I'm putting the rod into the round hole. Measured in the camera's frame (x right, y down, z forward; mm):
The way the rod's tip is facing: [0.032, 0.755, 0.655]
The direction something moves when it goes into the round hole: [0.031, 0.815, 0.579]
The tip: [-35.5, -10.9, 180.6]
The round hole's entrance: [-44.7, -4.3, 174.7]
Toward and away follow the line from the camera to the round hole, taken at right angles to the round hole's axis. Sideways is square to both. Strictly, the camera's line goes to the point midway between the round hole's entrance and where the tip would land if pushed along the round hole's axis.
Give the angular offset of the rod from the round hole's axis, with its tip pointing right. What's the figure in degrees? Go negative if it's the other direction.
2
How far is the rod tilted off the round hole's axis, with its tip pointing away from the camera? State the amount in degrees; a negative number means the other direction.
5
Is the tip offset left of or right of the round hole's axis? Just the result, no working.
right
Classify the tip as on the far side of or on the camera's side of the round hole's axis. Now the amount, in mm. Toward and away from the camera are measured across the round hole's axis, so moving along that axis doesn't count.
6 mm to the far side
